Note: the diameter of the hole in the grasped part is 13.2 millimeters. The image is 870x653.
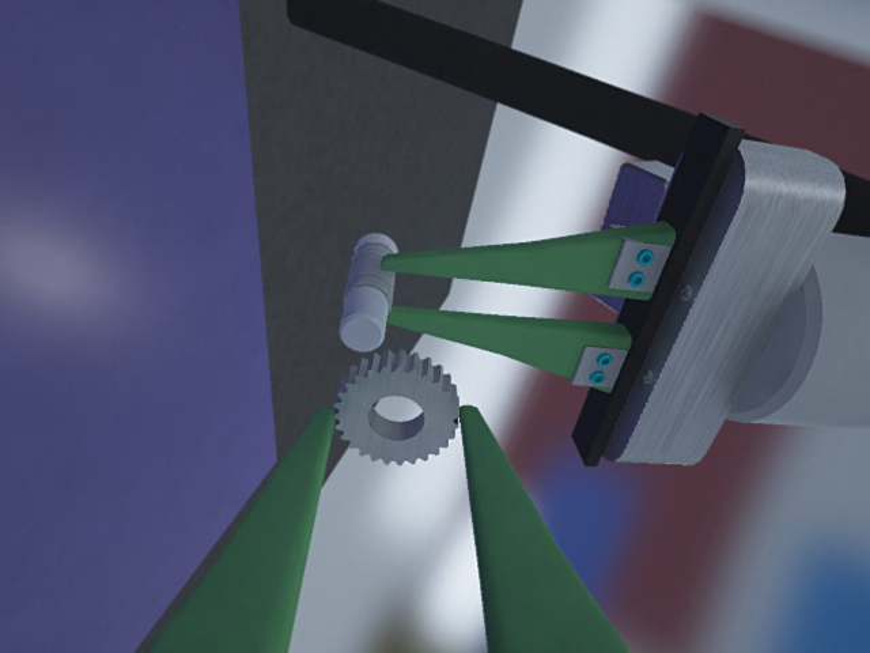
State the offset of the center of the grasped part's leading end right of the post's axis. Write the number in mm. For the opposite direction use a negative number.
11.7
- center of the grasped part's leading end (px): (398, 400)
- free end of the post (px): (361, 334)
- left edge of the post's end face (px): (342, 332)
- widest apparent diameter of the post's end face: 39 px
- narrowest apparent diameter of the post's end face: 33 px
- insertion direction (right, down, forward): [-0.01, -0.53, 0.85]
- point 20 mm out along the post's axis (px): (353, 377)
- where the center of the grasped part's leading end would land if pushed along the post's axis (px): (403, 336)
